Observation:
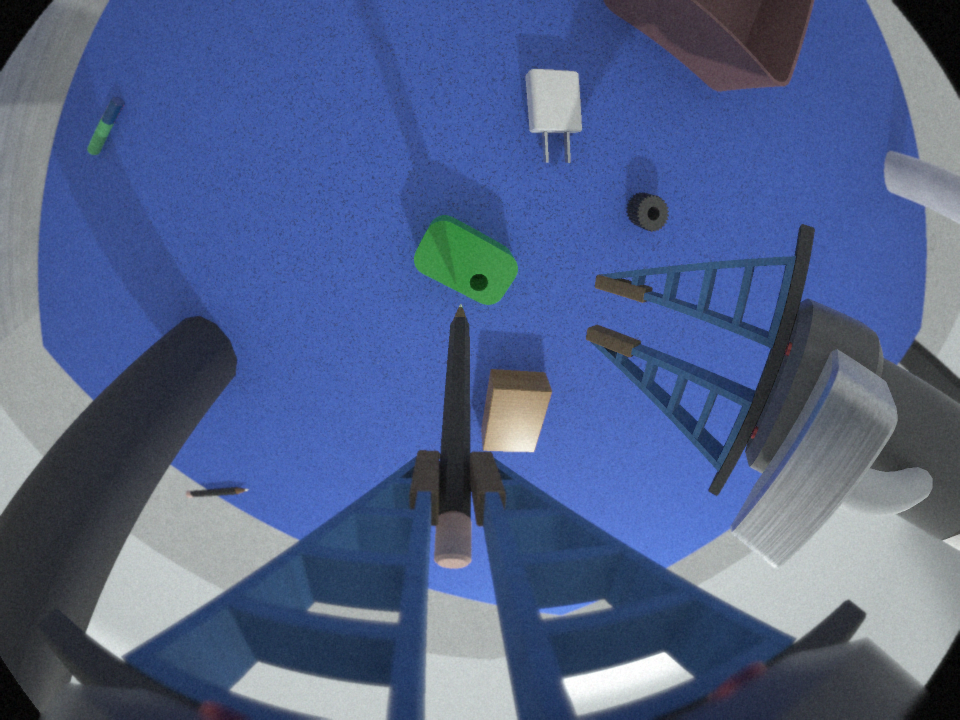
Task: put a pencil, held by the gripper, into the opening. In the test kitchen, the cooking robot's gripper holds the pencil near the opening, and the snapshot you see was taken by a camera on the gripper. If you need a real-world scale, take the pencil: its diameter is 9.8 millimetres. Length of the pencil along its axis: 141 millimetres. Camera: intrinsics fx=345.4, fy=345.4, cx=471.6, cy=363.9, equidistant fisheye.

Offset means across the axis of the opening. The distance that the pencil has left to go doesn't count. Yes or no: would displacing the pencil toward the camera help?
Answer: Yes
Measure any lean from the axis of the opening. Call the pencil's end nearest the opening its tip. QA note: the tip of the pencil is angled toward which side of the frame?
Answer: Right
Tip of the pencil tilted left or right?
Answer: Right
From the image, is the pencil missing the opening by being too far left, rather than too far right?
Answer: Yes
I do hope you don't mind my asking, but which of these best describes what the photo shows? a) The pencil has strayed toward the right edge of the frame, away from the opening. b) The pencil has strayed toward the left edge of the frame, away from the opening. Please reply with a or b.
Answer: b
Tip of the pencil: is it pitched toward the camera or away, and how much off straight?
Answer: Toward, 4°
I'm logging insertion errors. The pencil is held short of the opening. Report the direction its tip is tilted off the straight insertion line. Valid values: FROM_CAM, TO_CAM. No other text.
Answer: TO_CAM
